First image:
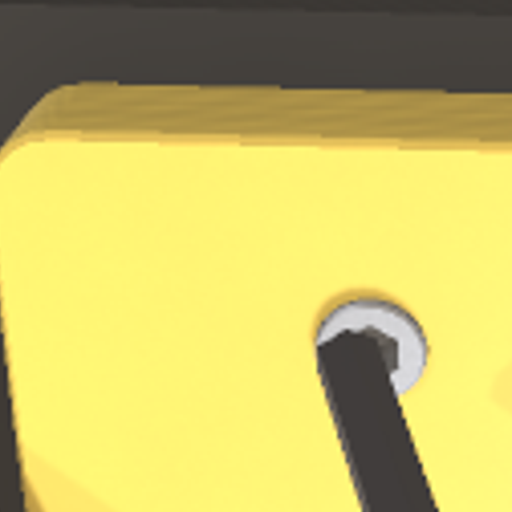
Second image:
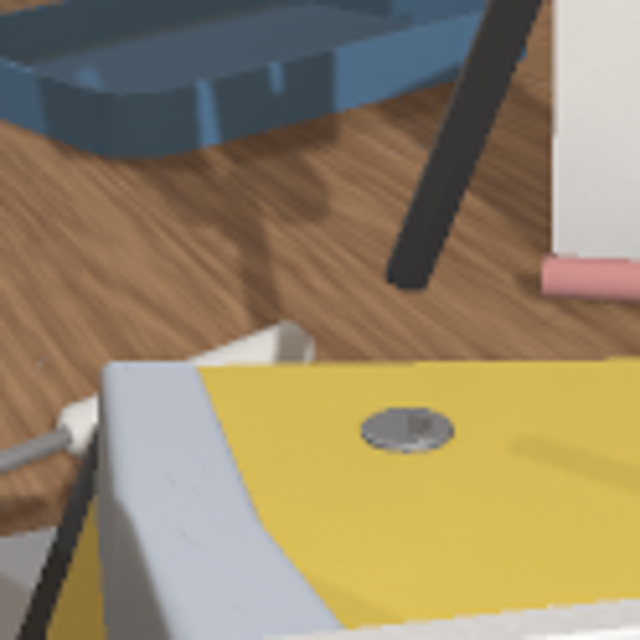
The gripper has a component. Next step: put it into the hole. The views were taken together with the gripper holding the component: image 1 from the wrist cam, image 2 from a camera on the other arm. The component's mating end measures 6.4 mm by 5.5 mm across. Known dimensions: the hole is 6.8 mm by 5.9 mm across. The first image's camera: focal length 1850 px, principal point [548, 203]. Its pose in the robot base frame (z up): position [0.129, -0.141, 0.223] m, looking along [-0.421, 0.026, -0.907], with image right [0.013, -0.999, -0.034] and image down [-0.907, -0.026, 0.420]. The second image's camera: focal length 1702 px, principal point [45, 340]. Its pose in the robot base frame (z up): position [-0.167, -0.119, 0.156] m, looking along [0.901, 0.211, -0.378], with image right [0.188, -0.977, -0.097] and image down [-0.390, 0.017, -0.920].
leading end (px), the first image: [345, 352]
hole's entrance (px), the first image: [370, 354]
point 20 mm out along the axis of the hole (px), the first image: [343, 461]
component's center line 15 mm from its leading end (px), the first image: [382, 461]
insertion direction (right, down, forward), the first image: [0.03, -0.42, 0.91]
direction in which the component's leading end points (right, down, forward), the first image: [-0.30, -0.56, 0.78]
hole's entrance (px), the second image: [406, 424]
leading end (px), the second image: [404, 280]
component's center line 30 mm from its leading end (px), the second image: [484, 77]
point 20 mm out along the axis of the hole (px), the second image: [403, 279]
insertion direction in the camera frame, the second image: [0.10, 0.92, 0.38]
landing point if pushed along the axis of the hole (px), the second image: [406, 394]
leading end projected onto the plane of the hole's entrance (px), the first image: [367, 273]
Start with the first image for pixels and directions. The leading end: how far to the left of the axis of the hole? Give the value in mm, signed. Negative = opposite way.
2.3
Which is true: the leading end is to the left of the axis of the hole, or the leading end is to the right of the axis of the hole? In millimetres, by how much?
left, 2.3 mm
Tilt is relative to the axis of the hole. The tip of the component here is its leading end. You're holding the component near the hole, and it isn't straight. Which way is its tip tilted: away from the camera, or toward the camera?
toward
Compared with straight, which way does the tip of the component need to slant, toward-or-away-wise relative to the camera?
Away from the camera
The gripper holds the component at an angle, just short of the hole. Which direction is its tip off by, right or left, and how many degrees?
Left, 21.3 degrees
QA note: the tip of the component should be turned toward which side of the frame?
Right
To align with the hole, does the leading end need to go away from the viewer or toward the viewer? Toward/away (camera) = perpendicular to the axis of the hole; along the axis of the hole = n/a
away
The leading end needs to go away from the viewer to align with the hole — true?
yes
